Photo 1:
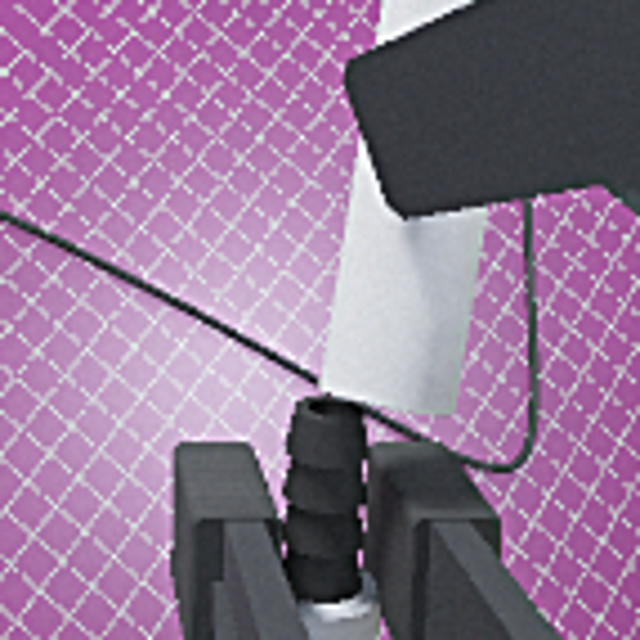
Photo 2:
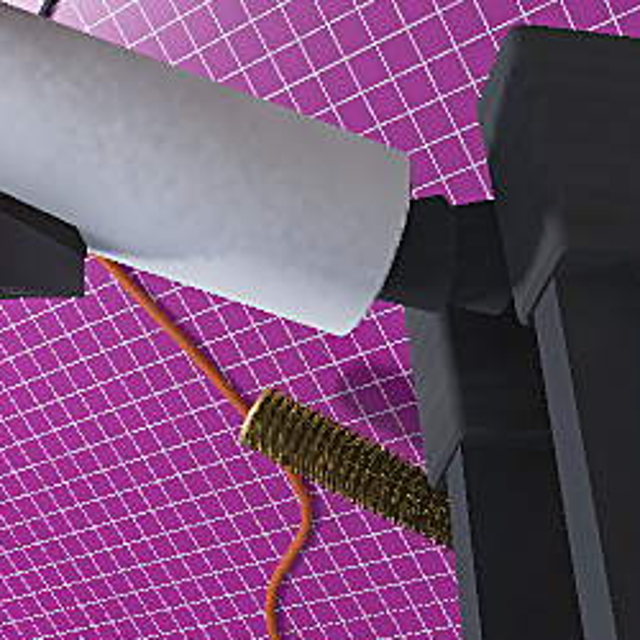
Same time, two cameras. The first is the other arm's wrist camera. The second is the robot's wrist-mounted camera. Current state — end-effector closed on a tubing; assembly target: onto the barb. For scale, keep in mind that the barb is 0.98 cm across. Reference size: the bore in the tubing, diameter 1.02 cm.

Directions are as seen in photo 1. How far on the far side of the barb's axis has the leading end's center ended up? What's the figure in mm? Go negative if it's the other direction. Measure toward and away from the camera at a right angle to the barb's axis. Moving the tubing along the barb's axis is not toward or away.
-2.9
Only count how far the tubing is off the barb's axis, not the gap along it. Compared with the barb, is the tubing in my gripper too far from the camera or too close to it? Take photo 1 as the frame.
It's too close to the camera.
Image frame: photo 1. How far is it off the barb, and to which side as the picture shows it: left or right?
6.2 mm to the right
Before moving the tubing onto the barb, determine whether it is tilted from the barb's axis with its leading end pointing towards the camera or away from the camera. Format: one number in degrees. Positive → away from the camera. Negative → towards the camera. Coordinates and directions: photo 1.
-16
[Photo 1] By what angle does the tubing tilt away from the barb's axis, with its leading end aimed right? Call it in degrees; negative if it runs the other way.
-6
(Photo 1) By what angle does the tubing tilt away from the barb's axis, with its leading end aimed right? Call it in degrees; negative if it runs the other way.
-6
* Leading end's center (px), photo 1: (386, 402)
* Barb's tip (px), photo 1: (328, 408)
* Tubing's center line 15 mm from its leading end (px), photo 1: (408, 267)
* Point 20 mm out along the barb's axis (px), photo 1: (337, 237)
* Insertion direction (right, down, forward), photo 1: [0.00, 0.97, 0.25]
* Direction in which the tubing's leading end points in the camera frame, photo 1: [-0.16, 0.99, 0.00]
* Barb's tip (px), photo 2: (376, 252)
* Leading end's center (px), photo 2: (373, 245)
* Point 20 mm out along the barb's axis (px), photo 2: (132, 243)
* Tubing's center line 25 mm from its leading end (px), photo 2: (57, 133)
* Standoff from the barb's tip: 2.4 mm
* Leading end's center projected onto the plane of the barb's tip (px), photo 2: (403, 246)
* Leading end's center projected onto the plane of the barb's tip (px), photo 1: (384, 422)
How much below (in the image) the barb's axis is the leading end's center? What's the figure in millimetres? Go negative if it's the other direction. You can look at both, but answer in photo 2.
-0.5
